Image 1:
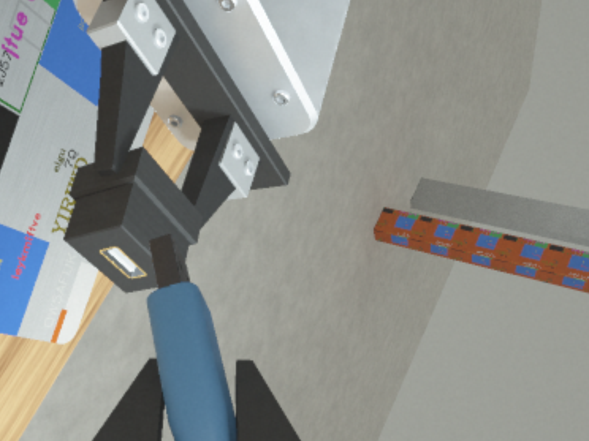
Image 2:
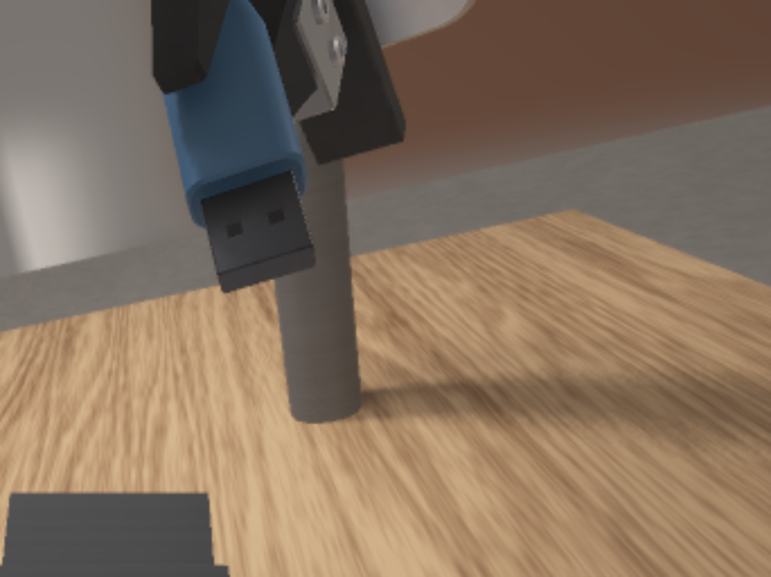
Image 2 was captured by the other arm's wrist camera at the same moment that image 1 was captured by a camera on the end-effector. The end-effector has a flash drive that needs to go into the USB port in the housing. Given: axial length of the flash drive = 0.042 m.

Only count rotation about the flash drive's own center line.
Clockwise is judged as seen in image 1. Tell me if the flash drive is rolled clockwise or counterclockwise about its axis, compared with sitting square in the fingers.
counterclockwise
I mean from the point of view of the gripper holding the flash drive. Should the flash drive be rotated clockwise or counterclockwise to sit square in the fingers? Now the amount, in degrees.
13.3 deg clockwise
